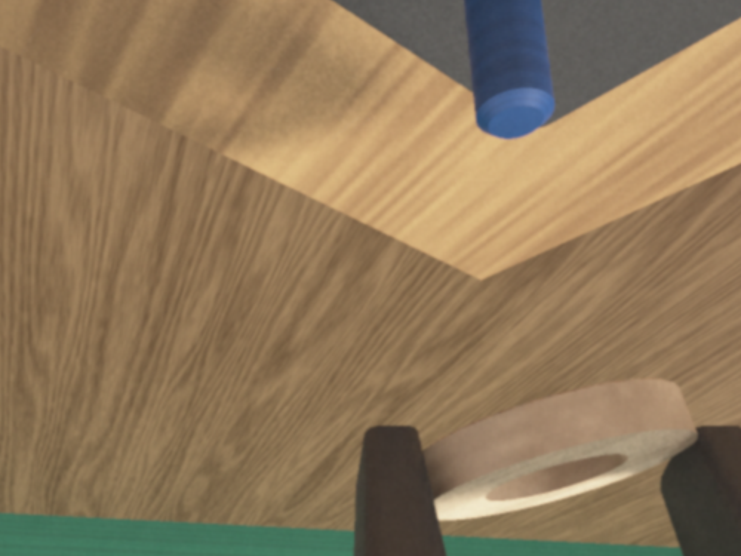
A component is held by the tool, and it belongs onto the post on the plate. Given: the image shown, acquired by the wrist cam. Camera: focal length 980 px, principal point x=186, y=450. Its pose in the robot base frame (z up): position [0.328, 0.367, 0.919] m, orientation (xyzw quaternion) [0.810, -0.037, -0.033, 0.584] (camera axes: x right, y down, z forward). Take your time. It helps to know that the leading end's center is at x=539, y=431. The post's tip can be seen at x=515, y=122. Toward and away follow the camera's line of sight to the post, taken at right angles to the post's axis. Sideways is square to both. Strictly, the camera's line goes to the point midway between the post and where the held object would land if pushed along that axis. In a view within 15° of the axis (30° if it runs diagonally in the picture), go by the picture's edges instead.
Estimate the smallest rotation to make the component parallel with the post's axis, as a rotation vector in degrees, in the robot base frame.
[-2, -12, 0]
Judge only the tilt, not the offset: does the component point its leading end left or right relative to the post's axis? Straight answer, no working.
Left
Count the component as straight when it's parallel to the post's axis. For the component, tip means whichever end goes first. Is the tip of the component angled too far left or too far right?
Too far left
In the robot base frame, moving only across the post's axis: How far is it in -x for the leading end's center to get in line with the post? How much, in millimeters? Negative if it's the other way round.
5.8
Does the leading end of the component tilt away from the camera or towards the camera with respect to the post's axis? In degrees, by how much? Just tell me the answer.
Towards, 5.7 degrees
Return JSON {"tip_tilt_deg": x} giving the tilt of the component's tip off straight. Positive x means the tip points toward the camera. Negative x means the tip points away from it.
{"tip_tilt_deg": 5.7}
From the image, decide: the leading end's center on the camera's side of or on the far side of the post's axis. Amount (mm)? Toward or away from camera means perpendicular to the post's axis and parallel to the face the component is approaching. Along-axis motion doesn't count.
Far side, 26.7 mm
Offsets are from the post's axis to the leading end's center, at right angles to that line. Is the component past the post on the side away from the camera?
Yes
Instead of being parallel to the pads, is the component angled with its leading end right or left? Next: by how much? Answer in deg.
Left, 12.6 degrees
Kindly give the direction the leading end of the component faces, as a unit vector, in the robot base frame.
[-0.22, 0.04, -0.98]
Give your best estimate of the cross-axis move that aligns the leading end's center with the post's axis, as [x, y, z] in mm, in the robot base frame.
[-5.8, 26.1, 0.0]
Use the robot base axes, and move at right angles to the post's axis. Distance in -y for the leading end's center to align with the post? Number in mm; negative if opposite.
-26.1
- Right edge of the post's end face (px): x=543, y=116
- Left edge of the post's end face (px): x=488, y=128
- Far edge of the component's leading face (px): x=540, y=458
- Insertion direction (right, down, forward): [0.01, -0.95, 0.32]
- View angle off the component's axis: 77.4 degrees
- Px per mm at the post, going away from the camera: 5.1
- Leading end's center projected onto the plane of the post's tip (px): x=517, y=236
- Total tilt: 12.7 degrees
